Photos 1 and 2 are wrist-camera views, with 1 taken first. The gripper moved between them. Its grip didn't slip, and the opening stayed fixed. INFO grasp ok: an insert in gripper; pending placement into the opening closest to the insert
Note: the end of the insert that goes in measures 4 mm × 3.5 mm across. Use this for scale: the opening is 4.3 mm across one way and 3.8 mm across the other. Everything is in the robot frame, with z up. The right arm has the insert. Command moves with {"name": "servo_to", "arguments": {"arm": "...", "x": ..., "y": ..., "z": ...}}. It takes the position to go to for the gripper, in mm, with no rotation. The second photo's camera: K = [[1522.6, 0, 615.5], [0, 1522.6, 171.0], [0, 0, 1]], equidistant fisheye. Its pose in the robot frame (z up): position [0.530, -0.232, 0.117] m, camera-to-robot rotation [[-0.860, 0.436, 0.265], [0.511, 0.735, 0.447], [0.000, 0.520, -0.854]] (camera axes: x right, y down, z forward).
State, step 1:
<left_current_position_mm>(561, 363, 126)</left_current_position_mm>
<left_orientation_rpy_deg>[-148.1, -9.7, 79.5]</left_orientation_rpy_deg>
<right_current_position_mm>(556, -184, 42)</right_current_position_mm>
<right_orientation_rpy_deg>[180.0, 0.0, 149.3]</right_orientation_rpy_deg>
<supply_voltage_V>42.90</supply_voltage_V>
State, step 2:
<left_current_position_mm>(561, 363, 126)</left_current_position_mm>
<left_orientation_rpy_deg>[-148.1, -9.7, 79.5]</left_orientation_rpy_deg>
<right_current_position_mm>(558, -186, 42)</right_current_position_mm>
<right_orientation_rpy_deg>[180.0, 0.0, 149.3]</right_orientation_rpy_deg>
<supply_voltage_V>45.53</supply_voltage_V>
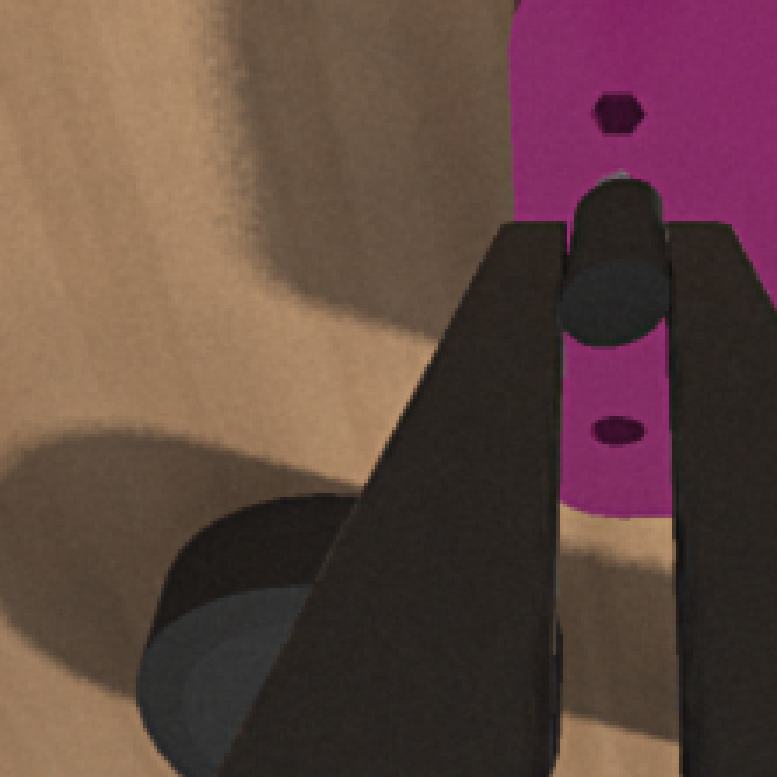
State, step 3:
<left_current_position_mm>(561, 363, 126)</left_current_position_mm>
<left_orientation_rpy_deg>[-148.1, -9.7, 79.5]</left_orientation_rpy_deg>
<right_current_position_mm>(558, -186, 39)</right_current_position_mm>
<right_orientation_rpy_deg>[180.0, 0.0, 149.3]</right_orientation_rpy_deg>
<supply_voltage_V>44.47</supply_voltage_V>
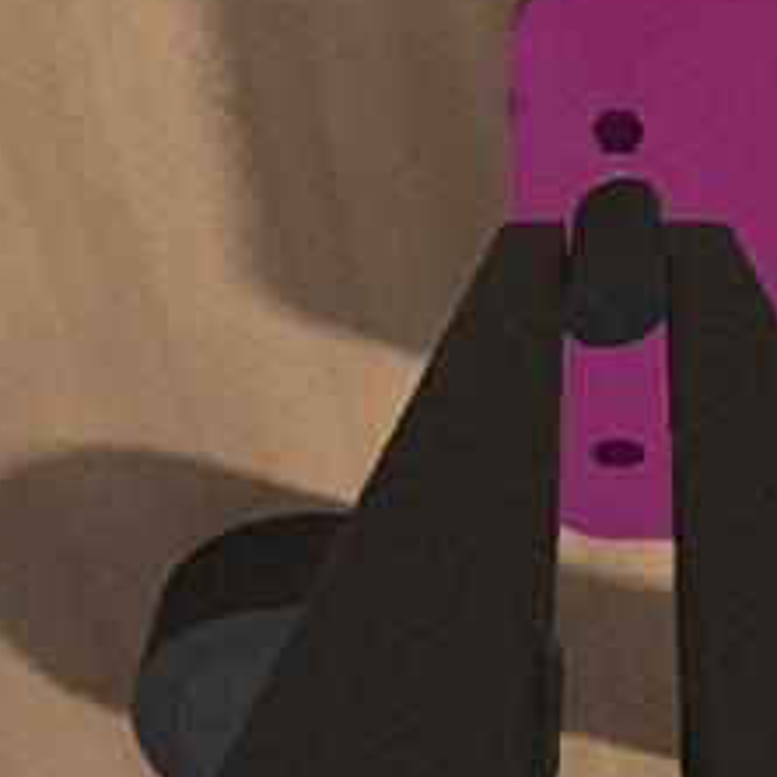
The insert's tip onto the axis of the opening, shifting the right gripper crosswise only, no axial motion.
{"name": "servo_to", "arguments": {"arm": "right", "x": 557, "y": -188, "z": 39}}
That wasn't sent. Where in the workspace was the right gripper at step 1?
(556, -184, 42)
